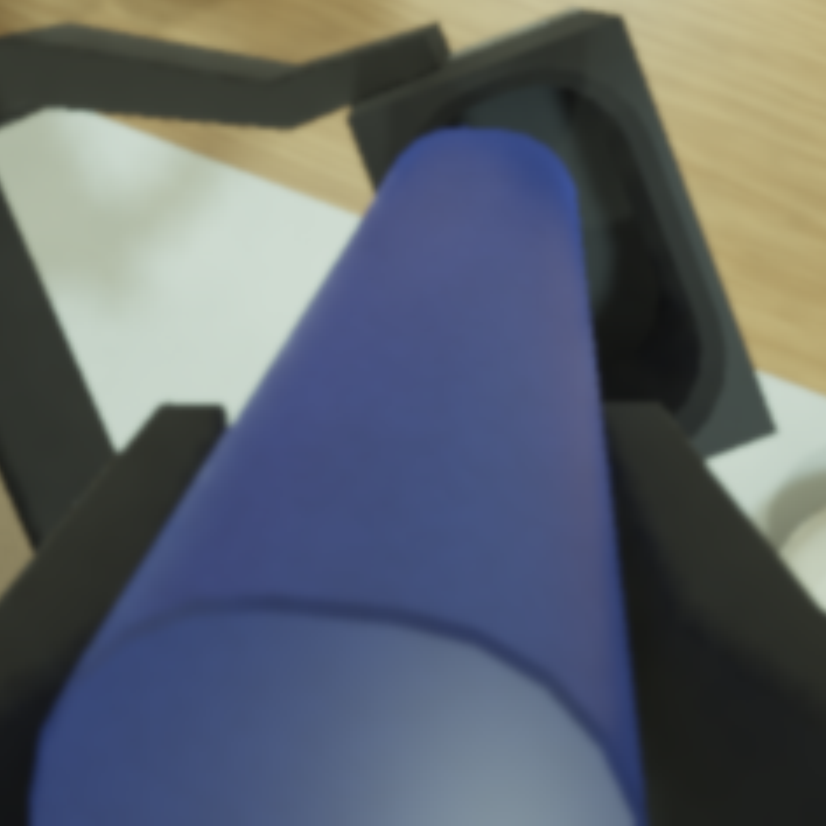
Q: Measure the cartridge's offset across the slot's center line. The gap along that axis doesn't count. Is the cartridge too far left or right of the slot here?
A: left
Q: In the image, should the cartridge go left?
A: No
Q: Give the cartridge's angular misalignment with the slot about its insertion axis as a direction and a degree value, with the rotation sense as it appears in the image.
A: clockwise 22 deg
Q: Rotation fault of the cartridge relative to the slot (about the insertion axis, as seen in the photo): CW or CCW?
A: CW
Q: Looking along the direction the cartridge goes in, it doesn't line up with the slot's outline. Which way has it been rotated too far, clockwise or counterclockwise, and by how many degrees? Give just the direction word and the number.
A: clockwise 22
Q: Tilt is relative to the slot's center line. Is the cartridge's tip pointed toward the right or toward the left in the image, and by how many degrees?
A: Toward the right, 8°
